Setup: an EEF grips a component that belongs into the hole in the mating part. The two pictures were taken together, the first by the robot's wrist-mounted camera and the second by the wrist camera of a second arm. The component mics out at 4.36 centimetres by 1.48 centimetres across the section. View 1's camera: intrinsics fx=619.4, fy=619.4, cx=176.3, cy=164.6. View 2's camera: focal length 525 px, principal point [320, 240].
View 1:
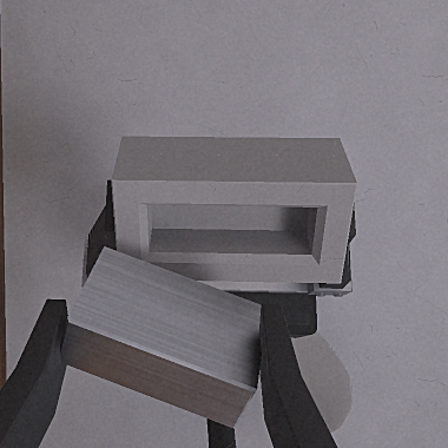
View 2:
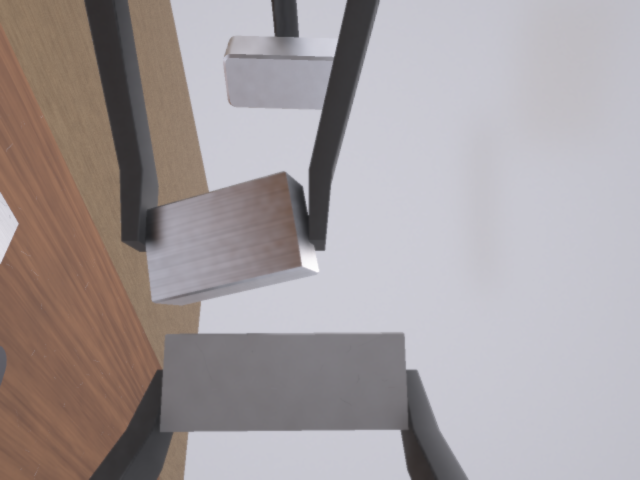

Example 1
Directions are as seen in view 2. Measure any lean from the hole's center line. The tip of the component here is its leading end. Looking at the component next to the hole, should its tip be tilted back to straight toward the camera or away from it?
Its tip should be tilted back away from the camera.
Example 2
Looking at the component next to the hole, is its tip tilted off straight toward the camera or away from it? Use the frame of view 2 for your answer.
Its tip is tilted off toward the camera.
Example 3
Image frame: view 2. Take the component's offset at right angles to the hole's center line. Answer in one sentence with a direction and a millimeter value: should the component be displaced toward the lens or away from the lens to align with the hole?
It should be displaced 9.0 mm away from the lens.
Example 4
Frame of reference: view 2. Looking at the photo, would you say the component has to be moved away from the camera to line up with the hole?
Yes
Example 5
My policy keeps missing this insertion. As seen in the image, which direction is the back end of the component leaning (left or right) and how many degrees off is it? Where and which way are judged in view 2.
Left, 10 degrees
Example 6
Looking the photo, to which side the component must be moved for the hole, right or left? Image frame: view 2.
Right
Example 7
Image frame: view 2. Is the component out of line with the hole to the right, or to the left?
left
